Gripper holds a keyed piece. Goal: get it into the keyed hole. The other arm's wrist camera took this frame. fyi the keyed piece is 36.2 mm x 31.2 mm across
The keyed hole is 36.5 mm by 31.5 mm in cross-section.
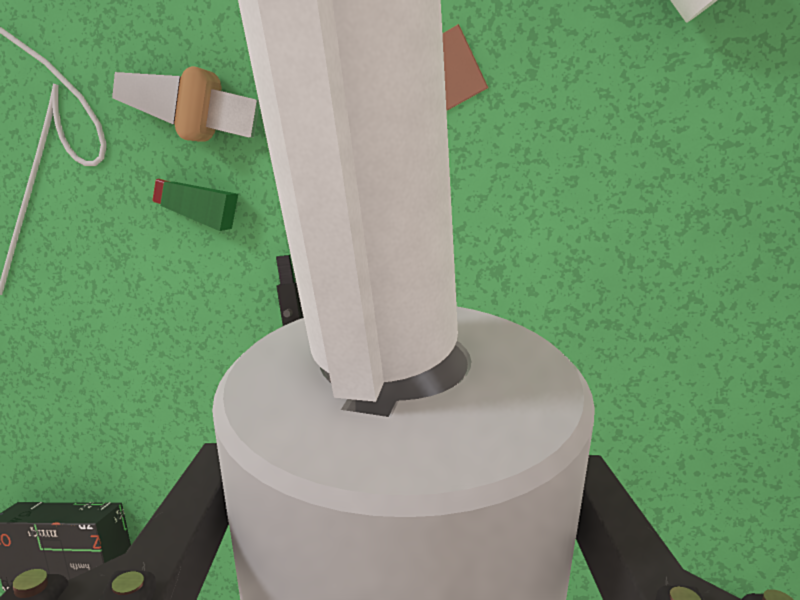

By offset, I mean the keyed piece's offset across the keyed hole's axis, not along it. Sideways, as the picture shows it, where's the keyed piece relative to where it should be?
Too far left
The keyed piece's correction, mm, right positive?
2.4 mm
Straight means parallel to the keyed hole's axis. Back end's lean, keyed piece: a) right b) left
b
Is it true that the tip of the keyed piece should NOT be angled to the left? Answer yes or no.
no
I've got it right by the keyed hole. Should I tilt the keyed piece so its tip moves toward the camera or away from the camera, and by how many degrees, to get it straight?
Tip toward the camera, 7°
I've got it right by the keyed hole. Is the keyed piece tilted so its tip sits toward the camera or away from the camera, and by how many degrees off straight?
Tip away from the camera, 7°
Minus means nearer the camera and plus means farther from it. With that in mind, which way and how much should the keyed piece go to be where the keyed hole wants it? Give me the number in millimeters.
+1.1 mm
